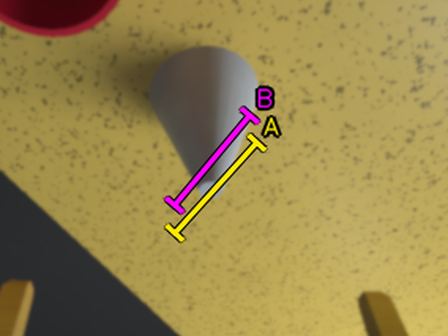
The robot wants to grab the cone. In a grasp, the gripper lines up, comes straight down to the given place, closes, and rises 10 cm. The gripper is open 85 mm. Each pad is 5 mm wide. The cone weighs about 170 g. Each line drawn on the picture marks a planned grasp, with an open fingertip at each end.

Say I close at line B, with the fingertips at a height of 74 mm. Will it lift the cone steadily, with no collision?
Yes.
